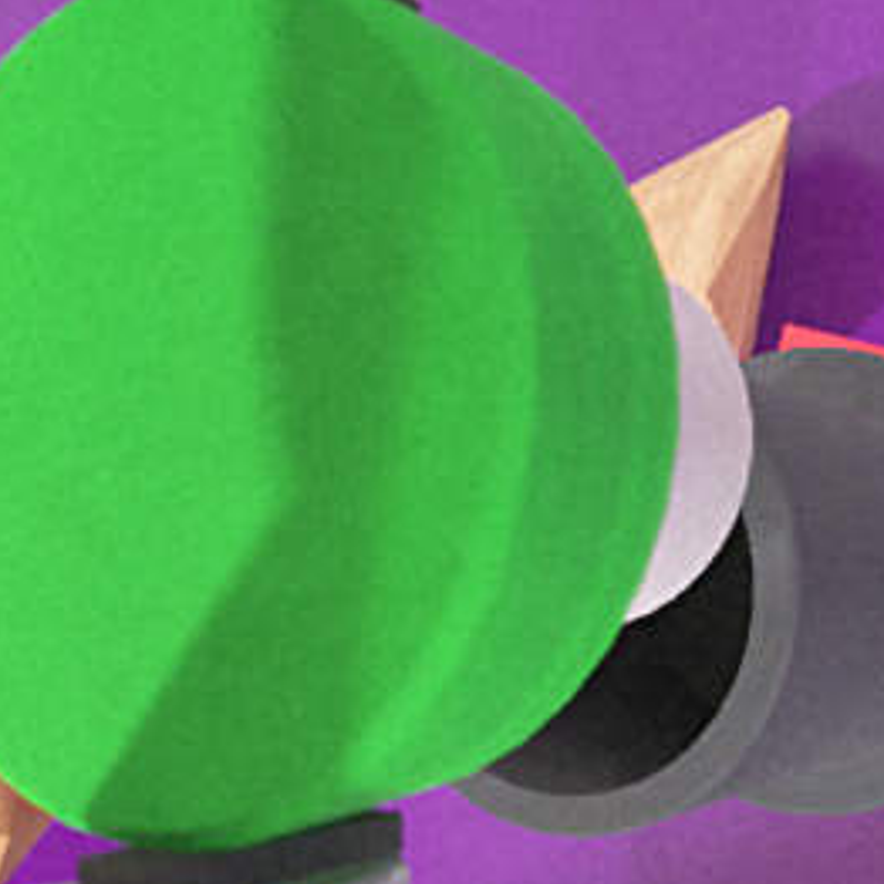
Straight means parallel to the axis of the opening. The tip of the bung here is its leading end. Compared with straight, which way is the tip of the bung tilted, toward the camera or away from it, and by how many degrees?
Away from the camera, 3.5°
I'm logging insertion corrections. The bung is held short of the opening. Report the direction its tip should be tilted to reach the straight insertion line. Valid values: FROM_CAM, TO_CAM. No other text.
TO_CAM
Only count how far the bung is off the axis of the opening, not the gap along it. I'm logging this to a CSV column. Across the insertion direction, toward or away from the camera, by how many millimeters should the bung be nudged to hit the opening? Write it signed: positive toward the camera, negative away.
-0.9
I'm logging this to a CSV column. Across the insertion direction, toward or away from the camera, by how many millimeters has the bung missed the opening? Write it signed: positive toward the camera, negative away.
0.9
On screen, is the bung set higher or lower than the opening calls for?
higher
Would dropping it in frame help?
Yes
